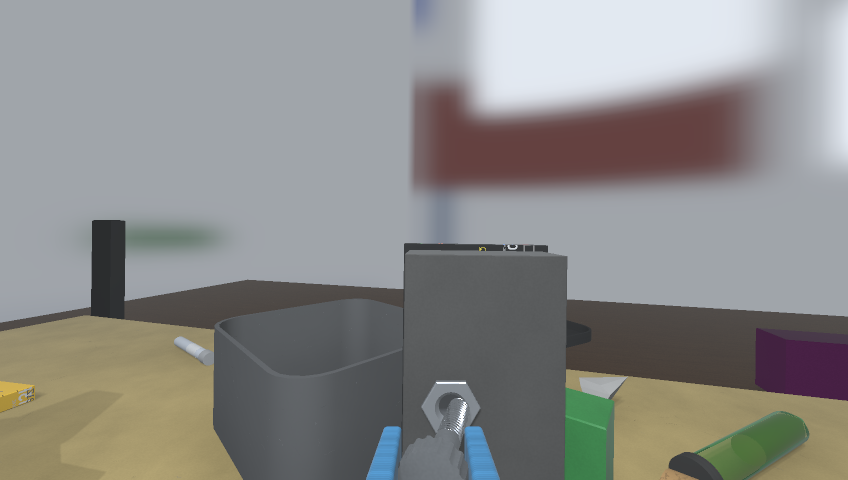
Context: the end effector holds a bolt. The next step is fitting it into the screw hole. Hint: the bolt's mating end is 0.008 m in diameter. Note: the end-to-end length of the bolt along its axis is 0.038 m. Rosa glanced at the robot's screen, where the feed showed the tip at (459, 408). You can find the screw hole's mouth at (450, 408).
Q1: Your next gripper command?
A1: Tilt the bolt's rear end 15 deg to the right and 2 deg further from the camera, pivoting on its tip. Shift the bolt 3.0 mm to the left. Then guide it straight in.

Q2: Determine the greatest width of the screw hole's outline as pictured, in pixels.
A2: 24

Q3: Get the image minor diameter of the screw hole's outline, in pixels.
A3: 24

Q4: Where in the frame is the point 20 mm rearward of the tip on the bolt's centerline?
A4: (446, 443)

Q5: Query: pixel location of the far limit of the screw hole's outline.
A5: (452, 420)

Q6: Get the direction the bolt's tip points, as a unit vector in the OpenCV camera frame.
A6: [0.27, 0.01, 0.96]

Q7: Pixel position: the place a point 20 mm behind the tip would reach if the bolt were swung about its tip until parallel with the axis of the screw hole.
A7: (464, 445)
